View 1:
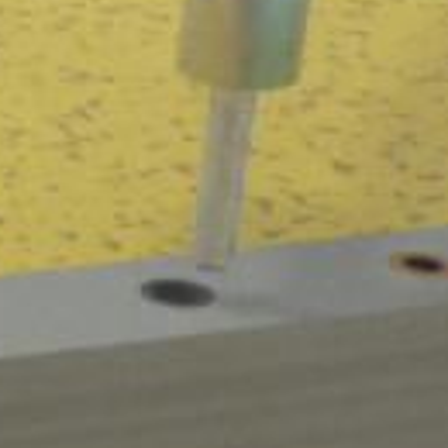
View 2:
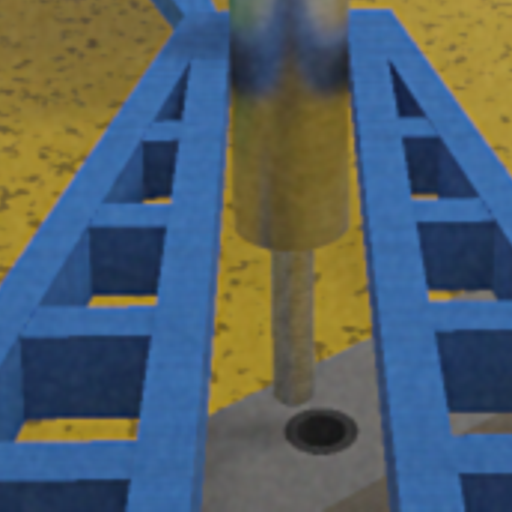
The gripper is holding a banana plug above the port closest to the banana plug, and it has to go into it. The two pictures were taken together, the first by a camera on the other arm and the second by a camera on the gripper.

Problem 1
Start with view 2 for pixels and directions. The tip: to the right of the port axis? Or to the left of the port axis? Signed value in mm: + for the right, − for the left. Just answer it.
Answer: -2.5
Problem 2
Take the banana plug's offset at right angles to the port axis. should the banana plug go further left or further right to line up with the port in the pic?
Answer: further right
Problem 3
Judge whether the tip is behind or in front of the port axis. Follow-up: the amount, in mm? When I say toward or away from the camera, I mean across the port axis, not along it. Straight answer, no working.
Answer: 0.5 mm behind
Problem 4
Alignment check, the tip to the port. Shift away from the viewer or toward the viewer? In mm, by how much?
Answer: 0.5 mm toward
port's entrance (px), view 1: (177, 293)
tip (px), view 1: (209, 265)
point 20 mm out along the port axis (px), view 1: (205, 81)
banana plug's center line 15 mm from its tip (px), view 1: (231, 105)
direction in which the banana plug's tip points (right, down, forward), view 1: [-0.04, 0.89, 0.45]
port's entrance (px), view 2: (321, 431)
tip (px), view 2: (293, 397)
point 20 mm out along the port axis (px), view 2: (319, 237)
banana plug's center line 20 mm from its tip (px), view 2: (291, 201)
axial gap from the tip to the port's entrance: 3.3 mm
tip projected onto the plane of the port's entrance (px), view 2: (294, 428)
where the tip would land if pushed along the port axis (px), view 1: (204, 299)
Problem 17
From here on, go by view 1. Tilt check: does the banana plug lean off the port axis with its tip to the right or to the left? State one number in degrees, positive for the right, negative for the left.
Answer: 0
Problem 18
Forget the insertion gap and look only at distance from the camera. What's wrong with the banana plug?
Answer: Too close to the camera.
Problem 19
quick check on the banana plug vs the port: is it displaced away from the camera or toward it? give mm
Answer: toward the camera, 0.7 mm
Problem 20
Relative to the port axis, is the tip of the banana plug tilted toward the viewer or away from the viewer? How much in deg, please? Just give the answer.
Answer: 0 degrees
